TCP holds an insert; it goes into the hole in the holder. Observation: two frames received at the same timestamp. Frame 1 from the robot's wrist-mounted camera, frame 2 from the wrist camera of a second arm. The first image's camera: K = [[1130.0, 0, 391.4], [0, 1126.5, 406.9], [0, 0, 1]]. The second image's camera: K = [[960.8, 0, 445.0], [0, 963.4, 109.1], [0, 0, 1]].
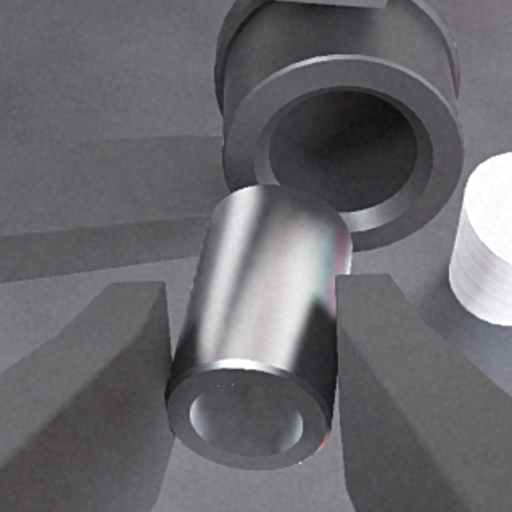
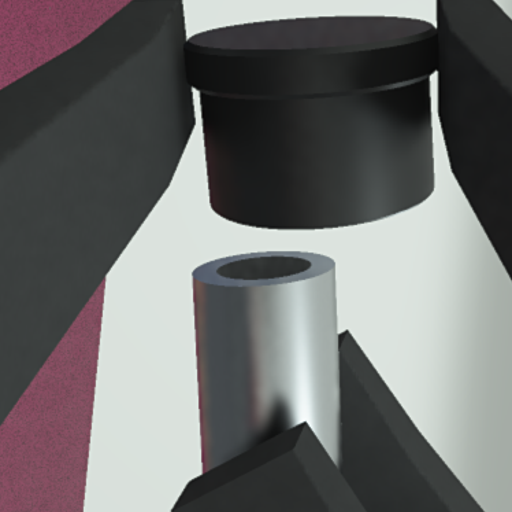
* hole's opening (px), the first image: (344, 163)
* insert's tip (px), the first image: (279, 243)
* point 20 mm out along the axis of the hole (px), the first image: (351, 263)
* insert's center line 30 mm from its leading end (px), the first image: (248, 412)
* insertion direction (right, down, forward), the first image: [-0.07, -0.75, 0.65]
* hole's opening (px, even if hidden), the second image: (323, 193)
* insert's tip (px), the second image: (264, 267)
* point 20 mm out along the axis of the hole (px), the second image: (332, 320)
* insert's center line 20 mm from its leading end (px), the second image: (270, 406)
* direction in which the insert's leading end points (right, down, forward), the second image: [-0.03, -1.00, -0.09]
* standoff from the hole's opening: 7.9 mm
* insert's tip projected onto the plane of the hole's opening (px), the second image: (259, 213)
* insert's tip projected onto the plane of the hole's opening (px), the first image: (278, 206)

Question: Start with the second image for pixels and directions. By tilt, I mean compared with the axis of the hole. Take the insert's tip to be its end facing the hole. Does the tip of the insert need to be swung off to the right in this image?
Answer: No.

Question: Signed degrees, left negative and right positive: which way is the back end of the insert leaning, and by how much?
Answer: -2°

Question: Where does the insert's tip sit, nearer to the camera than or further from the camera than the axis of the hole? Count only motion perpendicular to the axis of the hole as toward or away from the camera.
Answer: nearer

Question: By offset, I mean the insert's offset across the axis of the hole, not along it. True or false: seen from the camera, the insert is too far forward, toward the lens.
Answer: True

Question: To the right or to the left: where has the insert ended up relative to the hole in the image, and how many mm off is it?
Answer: To the left, 9.2 mm

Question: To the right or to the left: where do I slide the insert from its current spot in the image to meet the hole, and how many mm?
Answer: To the right, 9.2 mm

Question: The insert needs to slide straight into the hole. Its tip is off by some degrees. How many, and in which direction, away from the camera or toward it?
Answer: 7 degrees, away from the camera.

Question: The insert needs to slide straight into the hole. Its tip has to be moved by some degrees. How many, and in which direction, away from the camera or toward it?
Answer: 7 degrees, toward the camera.

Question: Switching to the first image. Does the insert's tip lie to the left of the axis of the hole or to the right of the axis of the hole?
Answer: left
